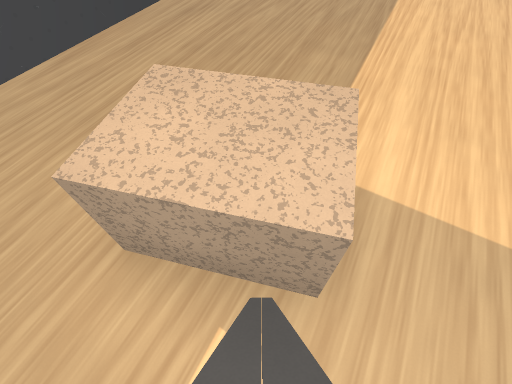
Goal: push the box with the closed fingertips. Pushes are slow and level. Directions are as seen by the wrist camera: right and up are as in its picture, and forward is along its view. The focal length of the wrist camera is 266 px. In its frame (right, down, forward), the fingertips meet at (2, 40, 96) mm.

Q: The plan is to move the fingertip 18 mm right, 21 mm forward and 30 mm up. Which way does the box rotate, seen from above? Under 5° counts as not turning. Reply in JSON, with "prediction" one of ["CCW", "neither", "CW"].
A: {"prediction": "CCW"}

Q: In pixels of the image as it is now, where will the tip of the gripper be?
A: (301, 216)

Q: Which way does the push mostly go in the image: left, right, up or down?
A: up

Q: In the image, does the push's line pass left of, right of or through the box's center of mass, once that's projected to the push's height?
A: Right of it

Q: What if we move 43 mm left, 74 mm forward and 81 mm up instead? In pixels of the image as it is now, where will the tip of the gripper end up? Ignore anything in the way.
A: (191, 127)

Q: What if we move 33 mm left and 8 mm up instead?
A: (168, 281)

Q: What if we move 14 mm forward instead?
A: (260, 289)
